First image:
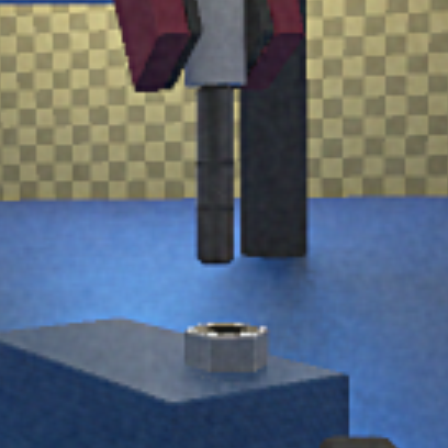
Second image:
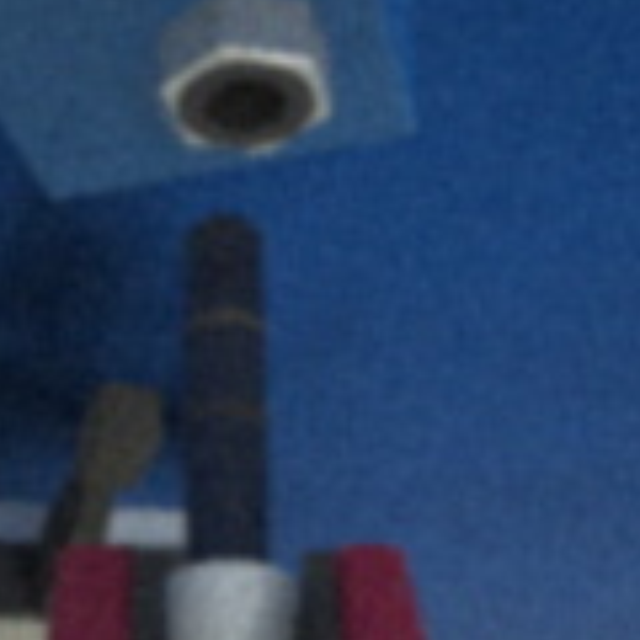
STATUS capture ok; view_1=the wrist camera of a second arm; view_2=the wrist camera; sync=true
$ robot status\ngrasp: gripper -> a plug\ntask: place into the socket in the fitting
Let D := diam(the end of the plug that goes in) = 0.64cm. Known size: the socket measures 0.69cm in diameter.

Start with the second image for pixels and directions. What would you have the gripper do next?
Move the plug 1.9 mm to the right. Then slide it straight in.
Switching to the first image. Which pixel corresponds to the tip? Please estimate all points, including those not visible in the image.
(215, 264)
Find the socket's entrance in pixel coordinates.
(226, 329)
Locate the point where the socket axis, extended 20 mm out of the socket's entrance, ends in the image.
(225, 212)
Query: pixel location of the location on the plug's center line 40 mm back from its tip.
(214, 23)
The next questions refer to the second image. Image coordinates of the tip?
(223, 228)
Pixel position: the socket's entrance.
(245, 106)
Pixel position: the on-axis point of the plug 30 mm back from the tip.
(228, 586)
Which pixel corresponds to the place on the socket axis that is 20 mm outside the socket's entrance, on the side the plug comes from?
(249, 327)
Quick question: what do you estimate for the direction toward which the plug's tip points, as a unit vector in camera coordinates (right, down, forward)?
[0.00, -0.96, 0.28]
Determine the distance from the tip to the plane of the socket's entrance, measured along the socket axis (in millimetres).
11.3 mm
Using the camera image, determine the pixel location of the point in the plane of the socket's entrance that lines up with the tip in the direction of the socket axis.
(222, 105)
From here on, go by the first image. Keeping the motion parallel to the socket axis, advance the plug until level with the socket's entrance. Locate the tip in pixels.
(215, 329)
